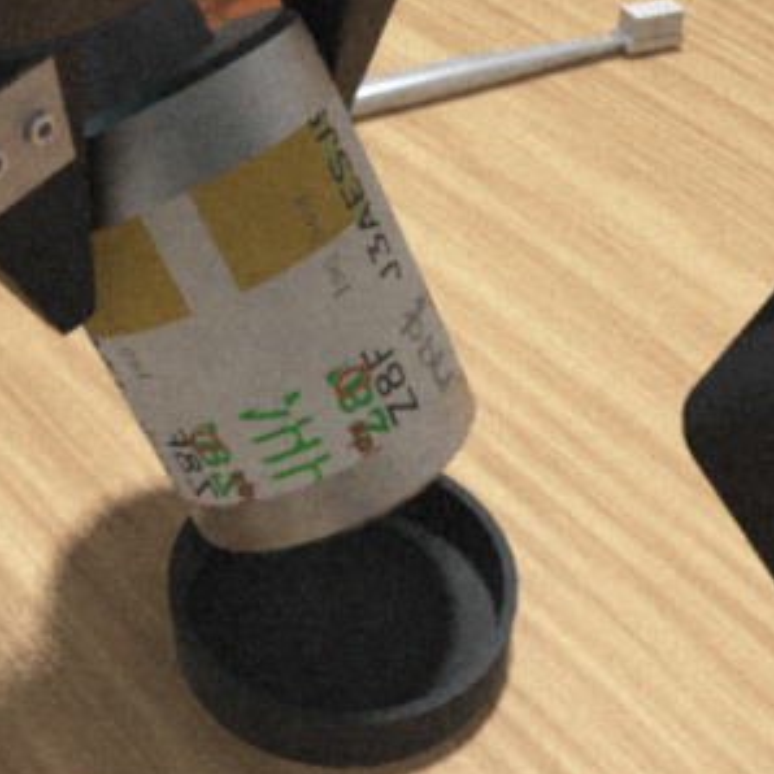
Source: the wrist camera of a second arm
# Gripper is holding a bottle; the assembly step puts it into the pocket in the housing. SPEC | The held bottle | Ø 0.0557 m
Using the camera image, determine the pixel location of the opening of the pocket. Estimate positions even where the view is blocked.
[343, 574]
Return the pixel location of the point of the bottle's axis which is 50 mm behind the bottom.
[216, 225]
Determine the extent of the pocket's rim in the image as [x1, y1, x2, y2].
[182, 455, 505, 712]
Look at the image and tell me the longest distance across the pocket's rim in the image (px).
323 px
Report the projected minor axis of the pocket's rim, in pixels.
256 px
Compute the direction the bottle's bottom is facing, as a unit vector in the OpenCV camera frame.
[0.42, 0.75, 0.50]
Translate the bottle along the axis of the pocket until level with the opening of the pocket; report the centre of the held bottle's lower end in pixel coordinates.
[334, 543]
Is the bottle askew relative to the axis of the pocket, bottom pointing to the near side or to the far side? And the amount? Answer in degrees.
near side, 19°
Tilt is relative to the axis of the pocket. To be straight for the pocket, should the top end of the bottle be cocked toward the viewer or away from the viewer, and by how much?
Toward the viewer, 19°
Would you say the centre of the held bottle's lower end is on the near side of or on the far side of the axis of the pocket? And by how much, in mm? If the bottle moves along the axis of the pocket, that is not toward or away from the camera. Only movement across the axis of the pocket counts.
far side, 7.4 mm
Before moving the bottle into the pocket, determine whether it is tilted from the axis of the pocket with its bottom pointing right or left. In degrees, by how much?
right, 26°
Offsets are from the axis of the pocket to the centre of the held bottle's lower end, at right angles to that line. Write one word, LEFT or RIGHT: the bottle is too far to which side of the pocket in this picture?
LEFT
